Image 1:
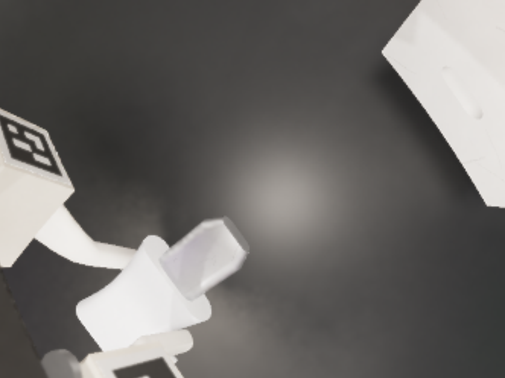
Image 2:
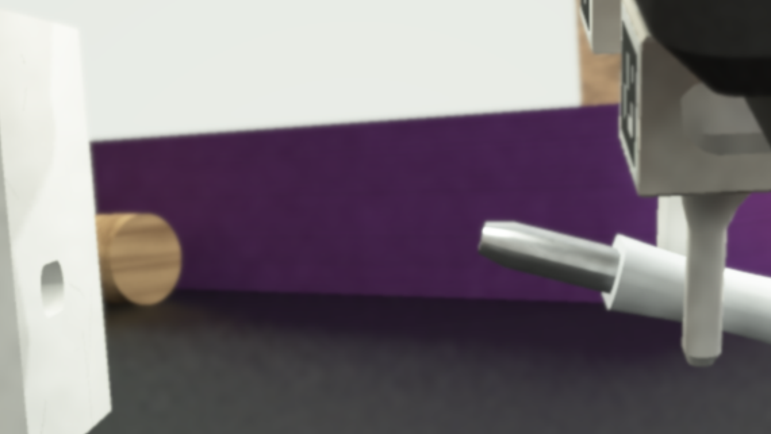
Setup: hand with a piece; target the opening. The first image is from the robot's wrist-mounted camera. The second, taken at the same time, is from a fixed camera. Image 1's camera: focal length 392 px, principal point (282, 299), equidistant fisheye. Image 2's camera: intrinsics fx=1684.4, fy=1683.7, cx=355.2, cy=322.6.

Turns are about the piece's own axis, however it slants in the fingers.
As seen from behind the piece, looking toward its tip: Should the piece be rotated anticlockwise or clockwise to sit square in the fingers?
Anticlockwise
